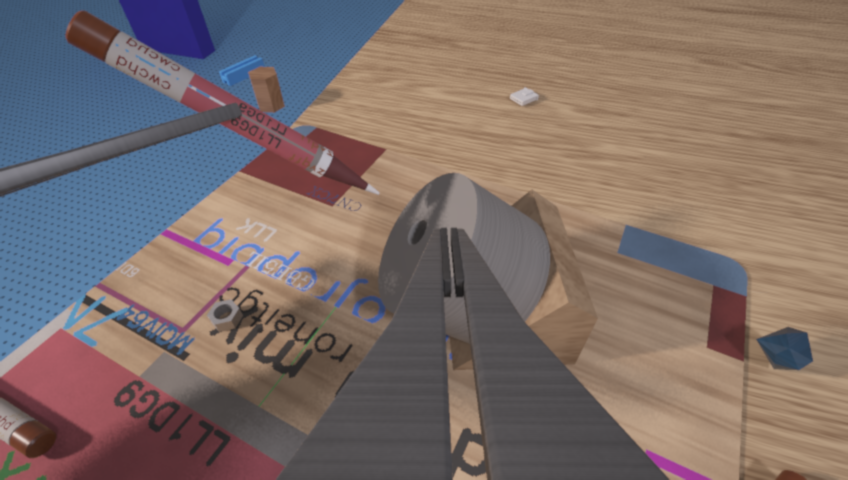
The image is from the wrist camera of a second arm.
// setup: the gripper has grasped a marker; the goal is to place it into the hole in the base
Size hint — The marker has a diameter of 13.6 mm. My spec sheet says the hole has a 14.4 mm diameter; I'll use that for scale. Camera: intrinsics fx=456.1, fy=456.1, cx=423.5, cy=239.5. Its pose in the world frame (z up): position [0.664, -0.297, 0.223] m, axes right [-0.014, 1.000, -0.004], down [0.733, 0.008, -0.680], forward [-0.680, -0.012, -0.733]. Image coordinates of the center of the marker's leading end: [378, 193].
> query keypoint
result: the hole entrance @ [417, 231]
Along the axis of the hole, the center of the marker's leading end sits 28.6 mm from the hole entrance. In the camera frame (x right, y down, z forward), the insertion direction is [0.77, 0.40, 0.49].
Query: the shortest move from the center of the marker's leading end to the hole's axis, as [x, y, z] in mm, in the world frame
[6.9, -2.6, -3.7]

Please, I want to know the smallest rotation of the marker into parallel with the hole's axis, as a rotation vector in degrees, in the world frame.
[-1, 1, 1]

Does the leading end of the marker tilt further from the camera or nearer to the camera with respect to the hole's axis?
nearer

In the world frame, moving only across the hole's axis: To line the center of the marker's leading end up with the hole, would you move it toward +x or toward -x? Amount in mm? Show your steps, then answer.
Move toward the bottom of the picture ≈ 7.8 mm, along [0.63, -0.47, -0.61]
Move further from the camera ≈ -2.4 mm, along [-0.77, -0.44, -0.46]
x: 7.8 × 0.63 + -2.4 × -0.77 = 6.8 mm
Answer: +x, 6.8 mm

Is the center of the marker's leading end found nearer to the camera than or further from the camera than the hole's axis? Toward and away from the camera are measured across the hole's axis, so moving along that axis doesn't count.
further
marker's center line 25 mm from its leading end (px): [335, 169]
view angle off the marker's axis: 70°
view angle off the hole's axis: 62°
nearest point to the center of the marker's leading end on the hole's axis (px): [372, 208]
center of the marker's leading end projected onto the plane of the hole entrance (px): [422, 217]
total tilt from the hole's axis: 2°
